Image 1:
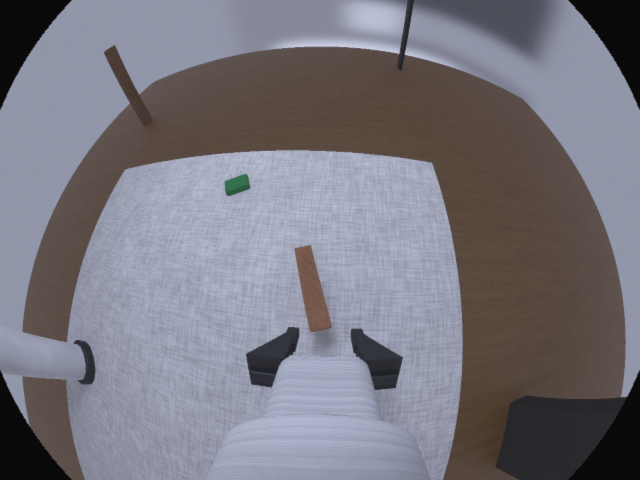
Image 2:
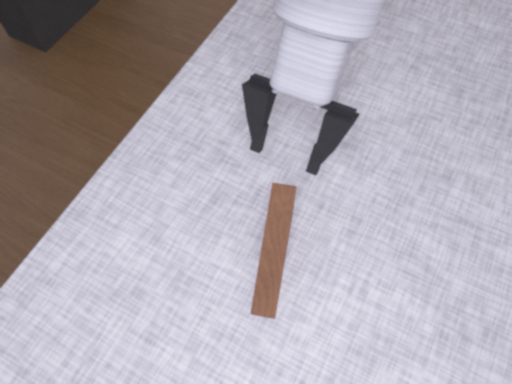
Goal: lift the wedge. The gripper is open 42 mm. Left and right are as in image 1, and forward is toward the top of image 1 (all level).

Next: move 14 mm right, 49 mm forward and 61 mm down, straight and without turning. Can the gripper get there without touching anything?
No

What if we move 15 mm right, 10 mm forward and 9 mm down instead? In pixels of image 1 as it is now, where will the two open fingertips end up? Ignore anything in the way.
(318, 320) and (366, 321)

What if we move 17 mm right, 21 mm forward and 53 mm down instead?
(321, 313) and (360, 314)

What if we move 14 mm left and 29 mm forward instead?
(284, 297) and (333, 299)

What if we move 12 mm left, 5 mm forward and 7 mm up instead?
(283, 325) and (336, 327)

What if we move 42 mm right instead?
(350, 331) and (399, 329)

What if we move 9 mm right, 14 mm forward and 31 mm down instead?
(312, 318) and (355, 318)

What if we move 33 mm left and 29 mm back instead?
(260, 363) and (310, 367)

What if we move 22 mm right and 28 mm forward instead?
(326, 299) and (375, 299)
